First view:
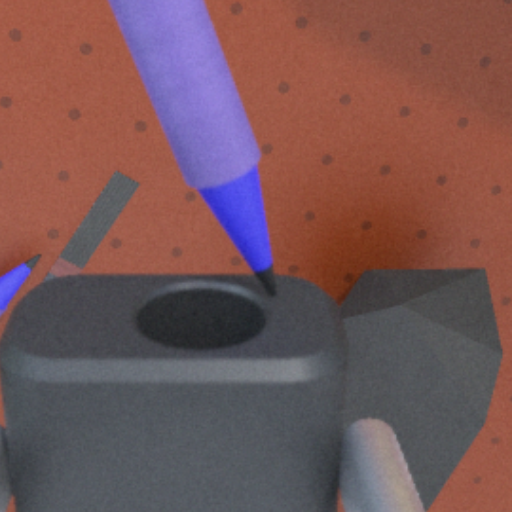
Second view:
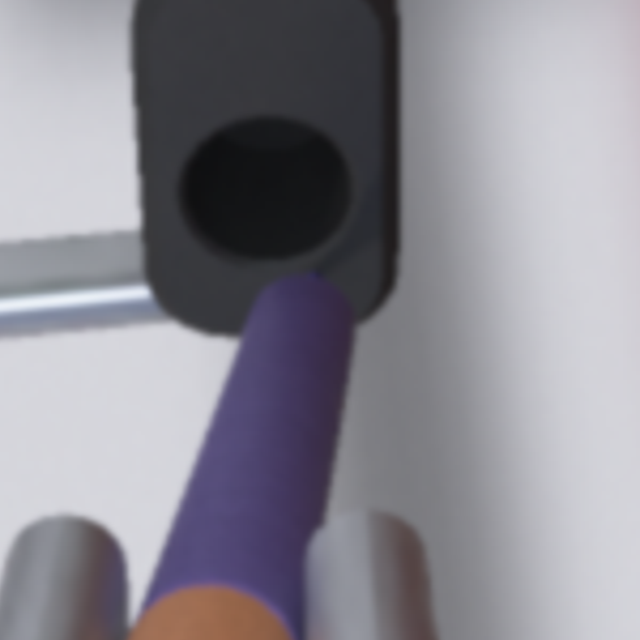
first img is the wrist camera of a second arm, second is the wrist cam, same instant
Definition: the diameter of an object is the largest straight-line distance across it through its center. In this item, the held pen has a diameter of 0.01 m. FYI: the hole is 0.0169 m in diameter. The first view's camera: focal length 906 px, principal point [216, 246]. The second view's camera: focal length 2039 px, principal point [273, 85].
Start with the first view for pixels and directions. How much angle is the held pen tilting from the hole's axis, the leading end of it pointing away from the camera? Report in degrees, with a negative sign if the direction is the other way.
5

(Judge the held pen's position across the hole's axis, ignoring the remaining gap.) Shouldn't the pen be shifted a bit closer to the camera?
Yes

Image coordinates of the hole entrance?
[200, 313]

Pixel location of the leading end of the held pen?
[273, 294]

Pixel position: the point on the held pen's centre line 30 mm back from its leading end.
[194, 95]

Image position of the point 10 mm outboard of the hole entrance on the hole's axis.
[200, 243]

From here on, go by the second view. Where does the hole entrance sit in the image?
[268, 194]

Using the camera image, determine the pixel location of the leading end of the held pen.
[316, 276]

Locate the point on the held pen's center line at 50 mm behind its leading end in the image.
[276, 426]

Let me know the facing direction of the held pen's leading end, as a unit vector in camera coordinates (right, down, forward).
[0.08, -0.14, 0.99]

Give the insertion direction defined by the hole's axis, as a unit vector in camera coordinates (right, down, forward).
[0.00, -0.47, 0.88]

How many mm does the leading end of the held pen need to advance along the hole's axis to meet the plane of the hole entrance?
0.3 mm

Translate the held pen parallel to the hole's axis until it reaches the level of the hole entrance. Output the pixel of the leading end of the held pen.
[316, 274]

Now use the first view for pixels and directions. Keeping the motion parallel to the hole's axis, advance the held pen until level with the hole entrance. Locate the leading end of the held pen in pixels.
[273, 296]

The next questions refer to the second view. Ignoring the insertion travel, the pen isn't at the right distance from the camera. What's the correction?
Bring it closer to the camera.

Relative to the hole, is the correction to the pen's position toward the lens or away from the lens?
Toward the lens

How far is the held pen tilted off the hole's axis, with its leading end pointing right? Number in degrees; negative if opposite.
4
